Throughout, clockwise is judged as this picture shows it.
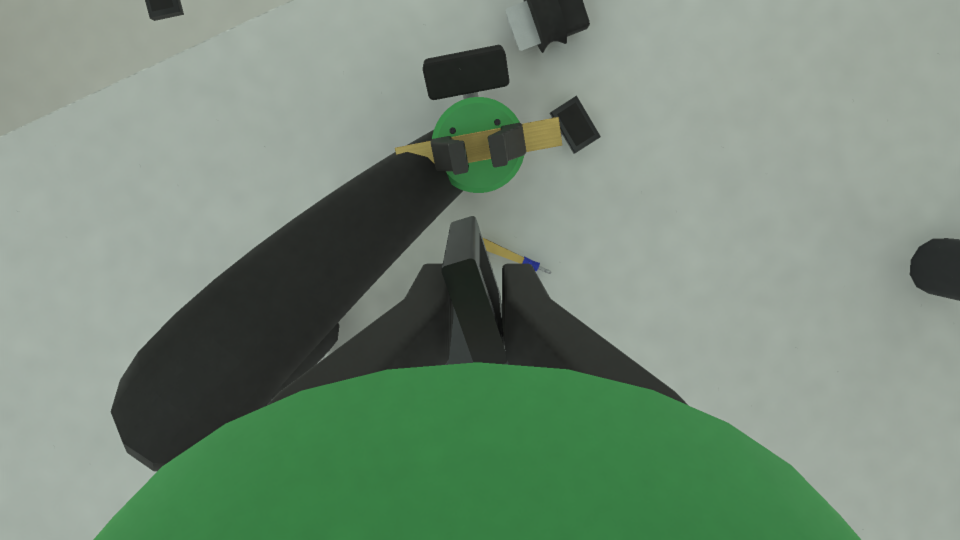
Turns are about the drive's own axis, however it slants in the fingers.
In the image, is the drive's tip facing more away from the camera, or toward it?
away
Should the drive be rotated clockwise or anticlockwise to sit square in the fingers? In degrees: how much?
clockwise, 17°
